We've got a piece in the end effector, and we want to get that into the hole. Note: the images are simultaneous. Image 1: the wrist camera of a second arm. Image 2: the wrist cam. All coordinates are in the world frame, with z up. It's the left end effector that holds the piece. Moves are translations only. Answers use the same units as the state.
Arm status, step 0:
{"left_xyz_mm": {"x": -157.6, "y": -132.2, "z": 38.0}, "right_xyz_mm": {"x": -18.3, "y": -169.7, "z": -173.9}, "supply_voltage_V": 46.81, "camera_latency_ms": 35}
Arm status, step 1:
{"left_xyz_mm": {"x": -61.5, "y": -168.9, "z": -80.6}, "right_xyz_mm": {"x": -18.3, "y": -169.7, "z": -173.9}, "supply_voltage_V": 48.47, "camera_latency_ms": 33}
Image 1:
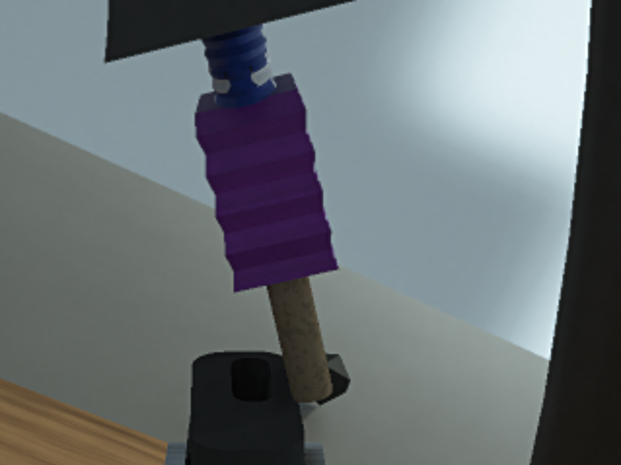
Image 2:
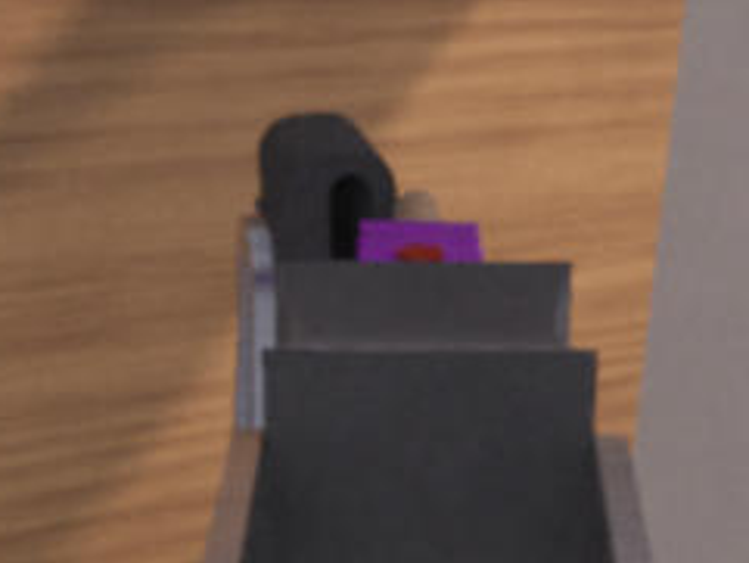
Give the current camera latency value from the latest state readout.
33 ms
